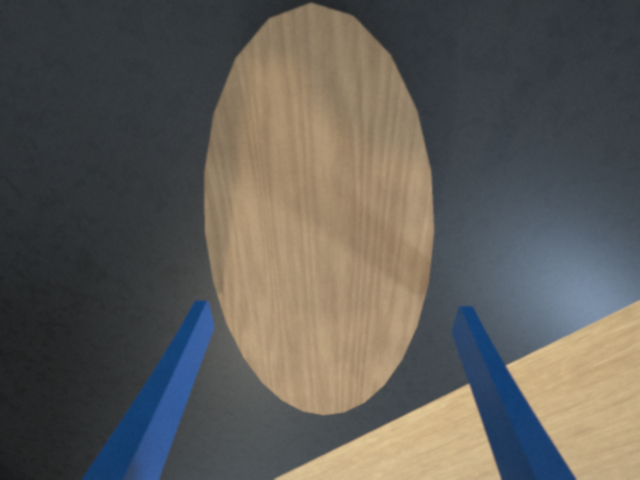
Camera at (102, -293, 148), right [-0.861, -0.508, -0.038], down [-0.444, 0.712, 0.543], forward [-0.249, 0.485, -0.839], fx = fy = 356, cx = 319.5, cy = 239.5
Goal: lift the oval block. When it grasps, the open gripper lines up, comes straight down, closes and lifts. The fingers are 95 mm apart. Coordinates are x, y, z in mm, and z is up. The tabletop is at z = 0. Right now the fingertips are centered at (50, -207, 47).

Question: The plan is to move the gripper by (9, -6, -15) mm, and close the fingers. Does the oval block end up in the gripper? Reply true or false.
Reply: true

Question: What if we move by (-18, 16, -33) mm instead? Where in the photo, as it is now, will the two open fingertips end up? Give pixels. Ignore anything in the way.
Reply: (252, 300) and (442, 304)
